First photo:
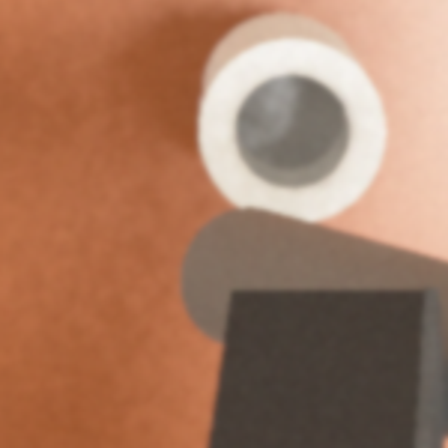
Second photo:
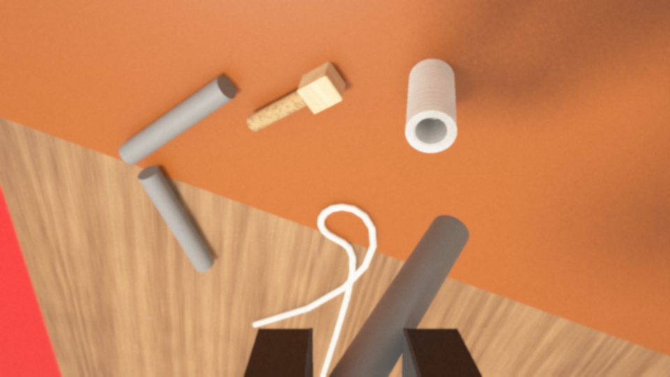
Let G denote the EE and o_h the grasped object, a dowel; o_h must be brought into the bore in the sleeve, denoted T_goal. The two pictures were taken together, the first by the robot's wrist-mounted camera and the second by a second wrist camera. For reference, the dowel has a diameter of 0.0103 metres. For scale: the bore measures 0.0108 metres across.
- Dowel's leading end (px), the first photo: [247, 277]
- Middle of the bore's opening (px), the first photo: [292, 132]
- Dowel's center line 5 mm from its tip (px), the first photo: [276, 287]
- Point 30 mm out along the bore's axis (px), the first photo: [303, 175]
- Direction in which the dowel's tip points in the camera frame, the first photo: [-0.52, -0.16, 0.84]
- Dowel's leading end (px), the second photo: [450, 230]
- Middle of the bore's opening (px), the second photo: [431, 132]
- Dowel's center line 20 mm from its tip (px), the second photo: [418, 281]
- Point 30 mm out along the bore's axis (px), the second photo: [430, 190]
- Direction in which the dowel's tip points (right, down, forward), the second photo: [0.52, -0.57, 0.64]
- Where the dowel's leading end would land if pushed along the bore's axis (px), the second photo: [447, 122]
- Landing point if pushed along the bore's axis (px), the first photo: [241, 181]

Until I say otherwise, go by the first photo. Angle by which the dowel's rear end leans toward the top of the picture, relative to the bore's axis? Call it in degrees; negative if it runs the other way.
+0.5

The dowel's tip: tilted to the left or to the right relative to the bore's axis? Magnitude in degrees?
Left, 23.3 degrees

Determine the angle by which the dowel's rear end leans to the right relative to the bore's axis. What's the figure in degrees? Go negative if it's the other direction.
+23.3

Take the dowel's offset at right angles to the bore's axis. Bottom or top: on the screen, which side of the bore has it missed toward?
bottom

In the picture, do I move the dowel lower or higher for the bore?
Move it higher in the picture.

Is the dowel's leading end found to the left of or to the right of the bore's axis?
Left

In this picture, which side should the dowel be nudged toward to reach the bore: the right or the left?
It should be nudged toward the right.
